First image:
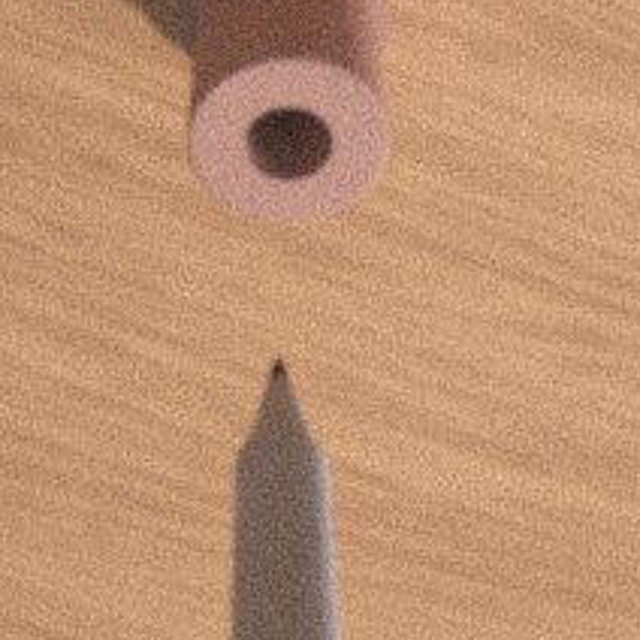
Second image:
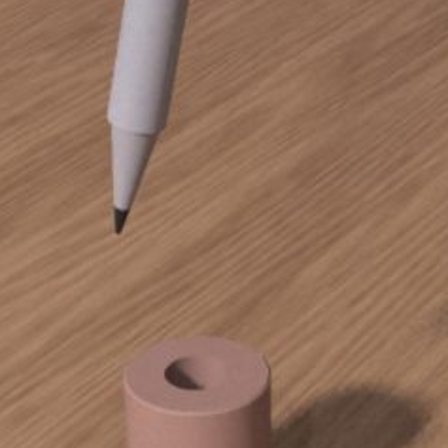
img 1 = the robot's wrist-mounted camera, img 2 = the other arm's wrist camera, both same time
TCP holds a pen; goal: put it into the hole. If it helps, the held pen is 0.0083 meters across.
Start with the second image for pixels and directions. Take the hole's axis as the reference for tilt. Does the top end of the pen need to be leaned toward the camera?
No
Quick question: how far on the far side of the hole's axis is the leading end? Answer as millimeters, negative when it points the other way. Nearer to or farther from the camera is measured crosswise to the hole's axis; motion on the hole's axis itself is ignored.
3.3
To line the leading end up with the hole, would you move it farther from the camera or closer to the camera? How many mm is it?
Closer, 3.3 mm
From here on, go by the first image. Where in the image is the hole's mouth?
(288, 144)
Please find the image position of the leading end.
(278, 361)
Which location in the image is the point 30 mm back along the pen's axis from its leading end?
(283, 552)
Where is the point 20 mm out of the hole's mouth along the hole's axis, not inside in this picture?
(291, 263)
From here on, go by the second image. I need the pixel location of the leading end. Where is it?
(118, 232)
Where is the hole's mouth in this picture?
(197, 372)
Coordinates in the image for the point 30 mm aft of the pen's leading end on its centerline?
(150, 37)
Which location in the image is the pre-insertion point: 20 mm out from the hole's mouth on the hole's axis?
(192, 253)
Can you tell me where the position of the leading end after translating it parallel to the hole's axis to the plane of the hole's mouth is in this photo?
(126, 364)
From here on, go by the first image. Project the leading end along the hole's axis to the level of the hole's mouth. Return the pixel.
(276, 223)
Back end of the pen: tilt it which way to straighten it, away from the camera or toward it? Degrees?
Away from the camera, 11.8°
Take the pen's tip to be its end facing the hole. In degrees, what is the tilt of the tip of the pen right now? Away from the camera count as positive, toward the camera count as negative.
+11.8°
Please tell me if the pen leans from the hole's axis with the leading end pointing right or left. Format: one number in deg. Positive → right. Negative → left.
-0.4
